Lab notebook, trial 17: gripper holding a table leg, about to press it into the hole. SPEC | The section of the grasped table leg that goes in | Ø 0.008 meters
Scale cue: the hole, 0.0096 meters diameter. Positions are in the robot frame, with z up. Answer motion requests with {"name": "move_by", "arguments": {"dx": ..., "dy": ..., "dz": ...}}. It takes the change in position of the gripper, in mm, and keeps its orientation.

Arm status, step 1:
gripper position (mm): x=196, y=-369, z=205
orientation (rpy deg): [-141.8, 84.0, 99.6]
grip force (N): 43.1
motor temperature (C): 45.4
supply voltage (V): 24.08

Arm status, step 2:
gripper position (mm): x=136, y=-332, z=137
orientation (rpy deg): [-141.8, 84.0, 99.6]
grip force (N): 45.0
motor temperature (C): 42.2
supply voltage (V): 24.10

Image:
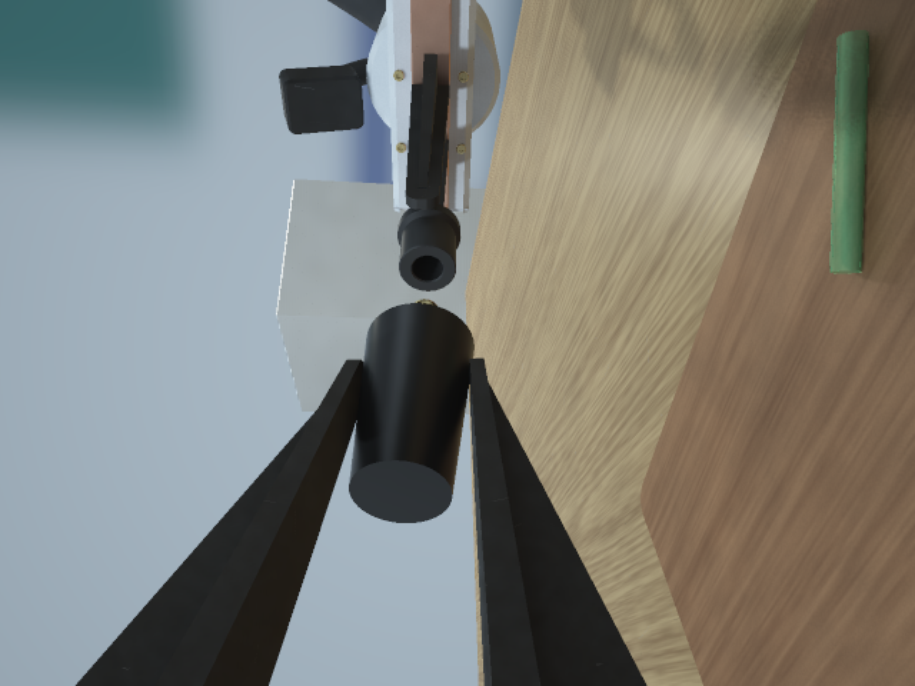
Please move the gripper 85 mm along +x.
{"name": "move_by", "arguments": {"dx": 85, "dy": 0, "dz": 0}}
